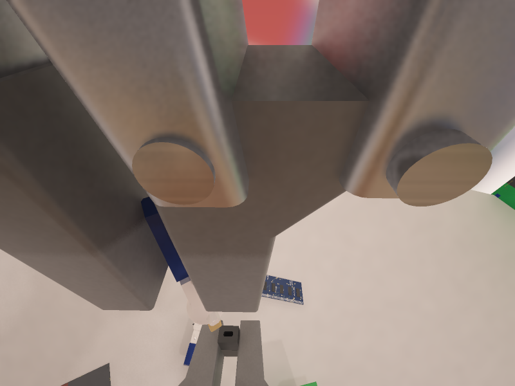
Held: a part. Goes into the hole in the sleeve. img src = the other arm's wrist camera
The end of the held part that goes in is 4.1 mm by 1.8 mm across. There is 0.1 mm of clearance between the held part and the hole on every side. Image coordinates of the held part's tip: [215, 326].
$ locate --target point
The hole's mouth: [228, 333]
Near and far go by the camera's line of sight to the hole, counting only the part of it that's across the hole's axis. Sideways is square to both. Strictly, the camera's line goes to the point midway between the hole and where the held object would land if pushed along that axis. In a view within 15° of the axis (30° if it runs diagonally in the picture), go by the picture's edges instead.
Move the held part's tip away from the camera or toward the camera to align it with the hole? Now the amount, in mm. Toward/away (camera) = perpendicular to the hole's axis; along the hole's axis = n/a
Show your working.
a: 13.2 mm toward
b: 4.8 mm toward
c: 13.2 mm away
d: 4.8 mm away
Tip at [215, 326], hole at [228, 333]
Gap along the axis ≈ 27.9 mm
Pushed straight in, it lands at [226, 349]
Its miss has a component of 12.1 px toward the camera
Scale that way ≈ 2.5 px/mm
Offset = 12.1 / 2.5 = 4.8 mm
Final answer: d
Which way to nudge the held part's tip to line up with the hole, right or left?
right
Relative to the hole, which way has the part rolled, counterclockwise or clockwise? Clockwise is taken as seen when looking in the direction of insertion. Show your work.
Across its tip, its midline runs from [210, 330] to [221, 323]
Matched to the hole, that would run from [209, 326] to [221, 326]
So it's rolled about 32° counterclockwise
Final answer: counterclockwise
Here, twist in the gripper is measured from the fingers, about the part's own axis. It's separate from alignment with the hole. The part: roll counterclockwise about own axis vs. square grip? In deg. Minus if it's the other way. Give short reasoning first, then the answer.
Across its tip, its midline runs from [210, 330] to [221, 323]
Square in the fingers, that would run from [209, 326] to [221, 326]
So it's rolled about 32° counterclockwise
Final answer: 32
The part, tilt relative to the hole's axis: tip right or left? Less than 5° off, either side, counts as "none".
none
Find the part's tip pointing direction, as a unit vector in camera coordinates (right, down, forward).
[0.00, 0.77, 0.64]
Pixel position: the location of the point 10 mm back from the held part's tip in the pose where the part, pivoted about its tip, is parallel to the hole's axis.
[210, 315]
